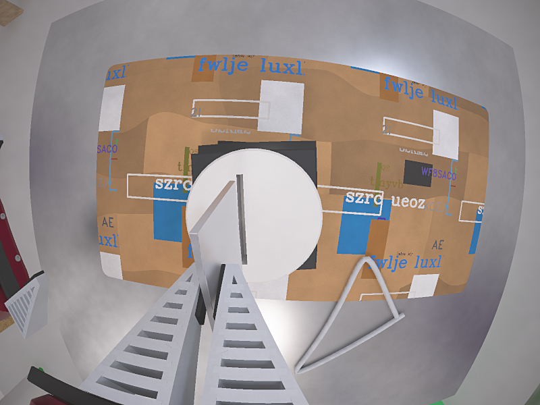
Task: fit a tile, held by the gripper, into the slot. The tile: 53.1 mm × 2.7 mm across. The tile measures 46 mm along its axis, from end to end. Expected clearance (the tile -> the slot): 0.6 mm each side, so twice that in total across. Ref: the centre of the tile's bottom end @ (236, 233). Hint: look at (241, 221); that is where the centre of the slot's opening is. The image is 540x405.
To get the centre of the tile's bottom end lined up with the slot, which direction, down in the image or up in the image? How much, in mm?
0 mm
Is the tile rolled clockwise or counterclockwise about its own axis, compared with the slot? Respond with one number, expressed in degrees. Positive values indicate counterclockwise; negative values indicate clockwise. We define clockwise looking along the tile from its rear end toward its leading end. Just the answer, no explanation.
-2
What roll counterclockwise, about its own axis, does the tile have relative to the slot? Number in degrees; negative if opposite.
-2
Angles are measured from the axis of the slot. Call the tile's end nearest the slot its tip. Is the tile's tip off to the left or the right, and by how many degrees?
The right, 6°
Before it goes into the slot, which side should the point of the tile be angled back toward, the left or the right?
It should be angled back toward the left.
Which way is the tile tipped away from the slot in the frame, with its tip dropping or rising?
rising
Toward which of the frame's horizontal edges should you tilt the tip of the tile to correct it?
Toward the bottom edge
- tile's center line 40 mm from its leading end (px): (212, 290)
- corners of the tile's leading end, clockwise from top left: (229, 180), (235, 180), (243, 275), (238, 275)
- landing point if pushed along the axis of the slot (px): (242, 221)
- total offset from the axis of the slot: 1 mm
